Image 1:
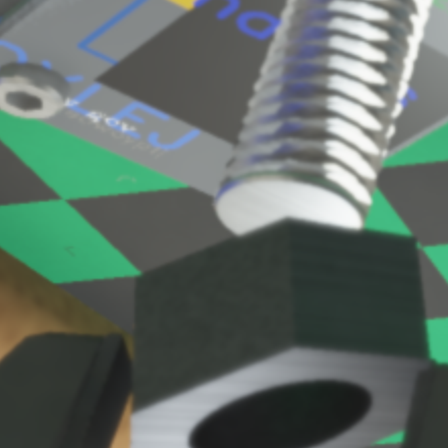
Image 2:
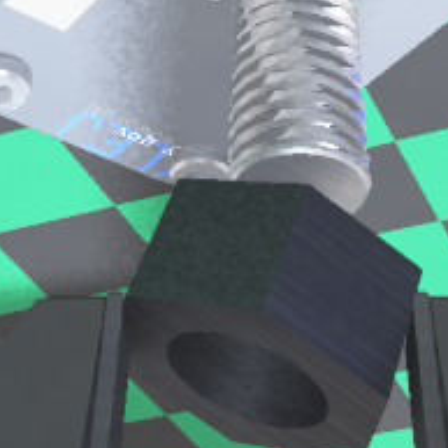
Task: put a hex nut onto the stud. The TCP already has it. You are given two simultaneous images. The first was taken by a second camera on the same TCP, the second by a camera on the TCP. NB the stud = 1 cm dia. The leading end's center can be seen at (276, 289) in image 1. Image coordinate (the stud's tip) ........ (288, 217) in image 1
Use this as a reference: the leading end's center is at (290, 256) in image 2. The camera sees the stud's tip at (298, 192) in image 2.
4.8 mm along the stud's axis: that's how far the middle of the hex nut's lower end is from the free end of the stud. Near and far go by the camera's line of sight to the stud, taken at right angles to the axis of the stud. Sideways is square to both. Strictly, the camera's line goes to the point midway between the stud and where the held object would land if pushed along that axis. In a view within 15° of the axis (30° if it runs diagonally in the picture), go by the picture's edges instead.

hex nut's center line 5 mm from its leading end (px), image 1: (279, 365)
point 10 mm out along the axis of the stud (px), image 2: (302, 336)
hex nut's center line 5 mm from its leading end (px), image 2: (265, 327)
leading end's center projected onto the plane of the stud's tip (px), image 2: (289, 190)
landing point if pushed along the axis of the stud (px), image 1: (299, 220)
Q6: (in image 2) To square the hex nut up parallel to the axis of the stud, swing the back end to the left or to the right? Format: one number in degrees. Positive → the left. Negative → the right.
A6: -19
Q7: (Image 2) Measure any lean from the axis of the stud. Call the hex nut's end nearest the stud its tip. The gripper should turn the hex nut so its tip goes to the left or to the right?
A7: So the tip goes to the left.
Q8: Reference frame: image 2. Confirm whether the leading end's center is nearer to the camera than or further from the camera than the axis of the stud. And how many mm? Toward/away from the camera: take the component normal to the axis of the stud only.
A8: 0.3 mm nearer
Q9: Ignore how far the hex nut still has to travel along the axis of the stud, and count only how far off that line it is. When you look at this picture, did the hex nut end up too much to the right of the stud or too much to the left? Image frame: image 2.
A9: left
